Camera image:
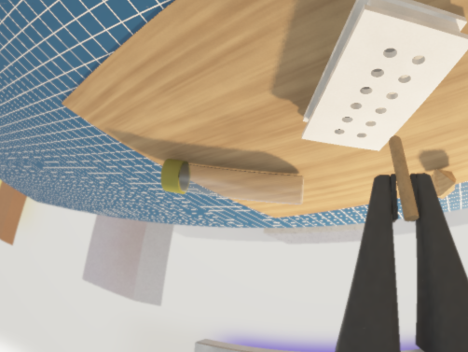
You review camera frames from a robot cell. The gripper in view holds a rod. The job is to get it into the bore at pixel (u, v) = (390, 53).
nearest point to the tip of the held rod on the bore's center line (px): (396, 107)
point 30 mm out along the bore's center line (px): (398, 123)
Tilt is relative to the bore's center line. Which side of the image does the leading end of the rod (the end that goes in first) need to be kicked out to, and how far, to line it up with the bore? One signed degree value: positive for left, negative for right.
-6°
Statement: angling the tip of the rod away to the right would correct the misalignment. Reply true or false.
true
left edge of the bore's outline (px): (383, 53)
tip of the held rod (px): (393, 136)
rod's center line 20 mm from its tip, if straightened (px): (398, 187)
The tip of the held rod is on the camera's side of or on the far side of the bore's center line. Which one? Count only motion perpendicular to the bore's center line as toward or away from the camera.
far side
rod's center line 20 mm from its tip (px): (404, 183)
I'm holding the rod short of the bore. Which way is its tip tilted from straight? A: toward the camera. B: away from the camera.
B
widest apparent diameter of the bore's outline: 14 px
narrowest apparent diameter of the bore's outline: 10 px
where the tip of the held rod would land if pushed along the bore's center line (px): (388, 85)
